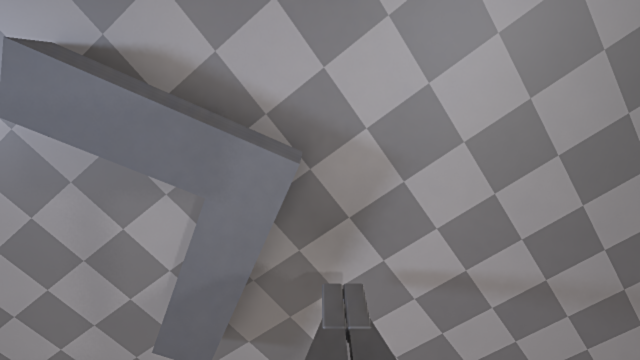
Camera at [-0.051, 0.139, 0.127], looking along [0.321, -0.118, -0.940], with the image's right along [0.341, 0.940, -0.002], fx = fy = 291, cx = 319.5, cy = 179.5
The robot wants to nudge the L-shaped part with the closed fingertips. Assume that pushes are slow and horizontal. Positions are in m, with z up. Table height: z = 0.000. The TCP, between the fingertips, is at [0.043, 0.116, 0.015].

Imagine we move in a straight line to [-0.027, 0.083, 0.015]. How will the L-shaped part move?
It slides, and turns counterclockwise by about 20° (seen from above).

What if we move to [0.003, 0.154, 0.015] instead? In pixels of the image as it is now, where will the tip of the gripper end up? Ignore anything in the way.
[398, 192]

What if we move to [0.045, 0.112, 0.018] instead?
[336, 300]

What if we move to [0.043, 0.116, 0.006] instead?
[341, 277]
